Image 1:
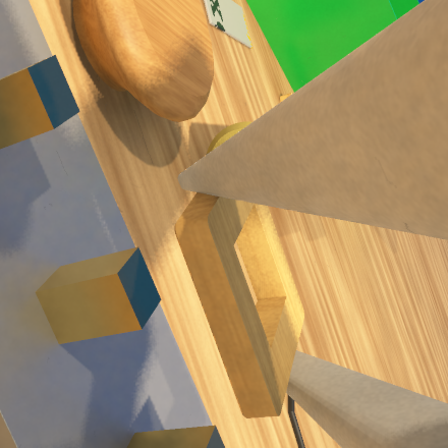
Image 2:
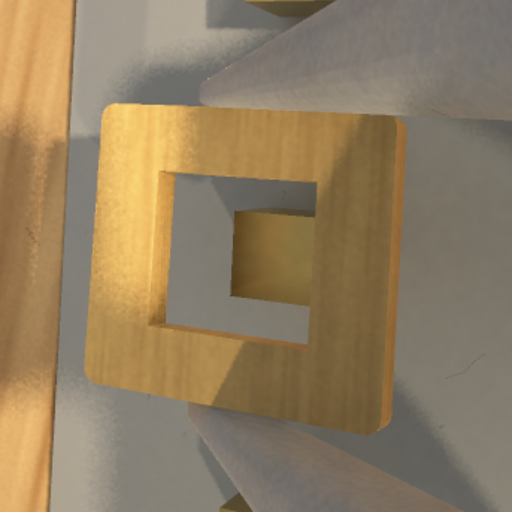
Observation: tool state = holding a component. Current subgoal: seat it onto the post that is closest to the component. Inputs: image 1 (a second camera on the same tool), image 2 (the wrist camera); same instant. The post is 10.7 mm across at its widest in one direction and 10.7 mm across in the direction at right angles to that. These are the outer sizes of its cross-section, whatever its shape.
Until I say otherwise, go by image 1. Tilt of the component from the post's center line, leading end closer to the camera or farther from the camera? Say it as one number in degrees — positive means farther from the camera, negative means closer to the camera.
-3
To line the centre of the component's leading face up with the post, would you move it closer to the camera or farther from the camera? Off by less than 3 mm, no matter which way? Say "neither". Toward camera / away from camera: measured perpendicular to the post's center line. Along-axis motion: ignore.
neither
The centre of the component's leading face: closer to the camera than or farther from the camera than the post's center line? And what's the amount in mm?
closer, 0.4 mm
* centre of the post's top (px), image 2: [275, 258]
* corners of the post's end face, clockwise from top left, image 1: [138, 246], [161, 299], [141, 329], [117, 273]
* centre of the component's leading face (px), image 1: [231, 278]
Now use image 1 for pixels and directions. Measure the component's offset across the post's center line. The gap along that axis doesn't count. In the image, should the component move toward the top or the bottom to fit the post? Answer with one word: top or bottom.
top
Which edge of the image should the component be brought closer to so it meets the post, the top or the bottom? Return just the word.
top
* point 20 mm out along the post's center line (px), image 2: [225, 269]
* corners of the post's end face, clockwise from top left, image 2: [234, 210], [323, 218], [319, 307], [230, 296]
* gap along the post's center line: 16.5 mm
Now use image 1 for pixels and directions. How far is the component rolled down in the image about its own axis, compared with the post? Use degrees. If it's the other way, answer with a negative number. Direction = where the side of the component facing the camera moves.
0
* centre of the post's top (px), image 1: [140, 287]
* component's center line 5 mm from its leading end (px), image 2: [229, 256]
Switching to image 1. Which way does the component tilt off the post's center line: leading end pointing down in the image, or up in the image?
up
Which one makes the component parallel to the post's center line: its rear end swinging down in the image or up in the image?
up
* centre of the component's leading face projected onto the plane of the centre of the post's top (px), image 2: [284, 247]
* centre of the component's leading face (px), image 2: [244, 255]
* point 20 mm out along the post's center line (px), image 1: [250, 263]
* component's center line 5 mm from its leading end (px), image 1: [261, 272]
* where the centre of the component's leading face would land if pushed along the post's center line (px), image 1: [141, 296]
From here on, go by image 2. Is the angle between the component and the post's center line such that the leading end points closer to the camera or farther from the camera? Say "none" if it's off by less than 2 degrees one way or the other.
none
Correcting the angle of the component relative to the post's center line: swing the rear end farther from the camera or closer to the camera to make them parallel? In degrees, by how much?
closer, 1 degree
